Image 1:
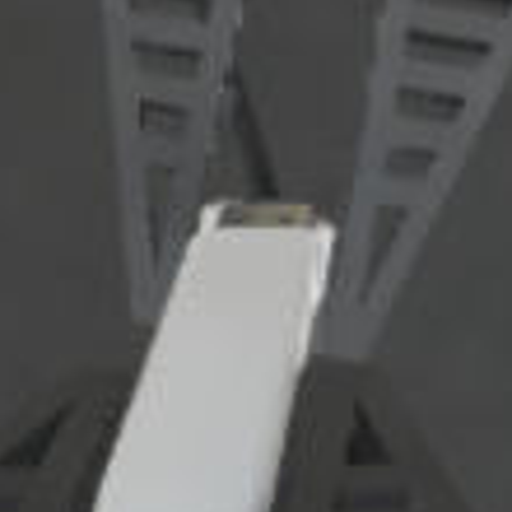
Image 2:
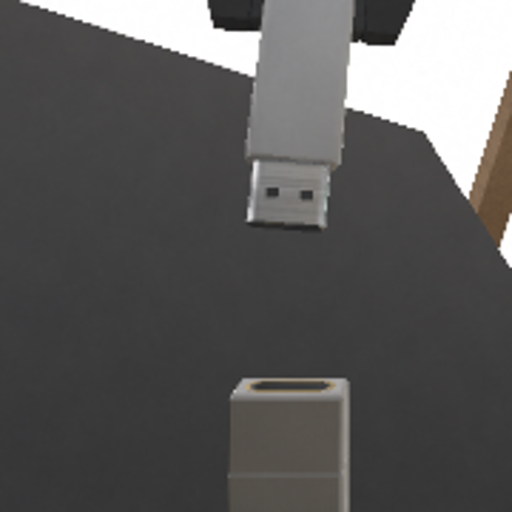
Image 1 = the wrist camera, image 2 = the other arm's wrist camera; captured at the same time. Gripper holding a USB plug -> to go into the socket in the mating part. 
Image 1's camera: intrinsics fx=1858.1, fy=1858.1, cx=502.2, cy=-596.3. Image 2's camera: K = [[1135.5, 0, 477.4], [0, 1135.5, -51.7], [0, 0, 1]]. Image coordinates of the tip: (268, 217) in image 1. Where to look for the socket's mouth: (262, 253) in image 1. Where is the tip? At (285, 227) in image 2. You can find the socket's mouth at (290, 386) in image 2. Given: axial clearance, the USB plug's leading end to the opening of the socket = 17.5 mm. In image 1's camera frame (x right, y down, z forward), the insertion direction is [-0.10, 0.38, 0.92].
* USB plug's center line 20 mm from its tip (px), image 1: (232, 340)
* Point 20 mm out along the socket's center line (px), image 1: (257, 263)
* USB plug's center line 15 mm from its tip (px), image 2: (299, 94)
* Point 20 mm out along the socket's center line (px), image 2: (292, 199)
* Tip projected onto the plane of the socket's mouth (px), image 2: (283, 396)
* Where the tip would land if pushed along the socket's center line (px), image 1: (271, 213)

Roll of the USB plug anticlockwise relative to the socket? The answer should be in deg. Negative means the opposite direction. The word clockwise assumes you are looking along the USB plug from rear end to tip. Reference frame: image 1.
11

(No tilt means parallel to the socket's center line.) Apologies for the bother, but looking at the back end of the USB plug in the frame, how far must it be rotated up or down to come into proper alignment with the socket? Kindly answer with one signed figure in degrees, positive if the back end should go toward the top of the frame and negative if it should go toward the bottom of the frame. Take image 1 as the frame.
+23°

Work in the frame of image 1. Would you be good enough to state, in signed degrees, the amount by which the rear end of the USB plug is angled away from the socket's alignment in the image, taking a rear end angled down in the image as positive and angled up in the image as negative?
+23°

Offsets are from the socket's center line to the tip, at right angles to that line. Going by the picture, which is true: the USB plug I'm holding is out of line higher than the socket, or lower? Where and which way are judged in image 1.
higher

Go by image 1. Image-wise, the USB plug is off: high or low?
High

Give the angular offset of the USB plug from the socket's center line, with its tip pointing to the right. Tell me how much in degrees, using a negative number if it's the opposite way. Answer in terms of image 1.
5

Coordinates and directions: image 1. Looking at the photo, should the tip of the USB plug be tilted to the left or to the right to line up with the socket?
To the left.
